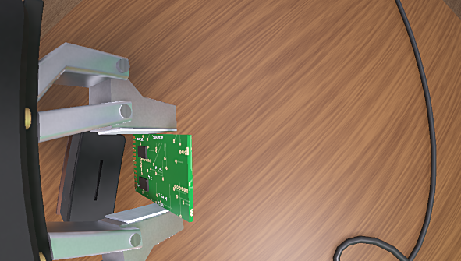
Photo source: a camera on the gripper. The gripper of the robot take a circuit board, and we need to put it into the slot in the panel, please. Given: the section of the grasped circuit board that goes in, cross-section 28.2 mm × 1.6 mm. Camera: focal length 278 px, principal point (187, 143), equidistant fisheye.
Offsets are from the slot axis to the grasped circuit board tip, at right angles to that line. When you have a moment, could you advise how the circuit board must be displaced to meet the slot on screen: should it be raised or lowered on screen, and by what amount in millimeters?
Lowered, 14 mm
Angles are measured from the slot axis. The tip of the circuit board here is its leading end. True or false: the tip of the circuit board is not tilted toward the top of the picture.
False
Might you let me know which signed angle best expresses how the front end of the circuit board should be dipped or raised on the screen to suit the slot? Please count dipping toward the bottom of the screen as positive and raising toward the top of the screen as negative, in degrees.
+4.8°
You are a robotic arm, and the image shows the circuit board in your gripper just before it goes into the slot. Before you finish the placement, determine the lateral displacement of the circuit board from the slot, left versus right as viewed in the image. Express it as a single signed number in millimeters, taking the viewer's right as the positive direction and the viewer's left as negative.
+5 mm
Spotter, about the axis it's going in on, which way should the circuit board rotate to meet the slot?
Clockwise
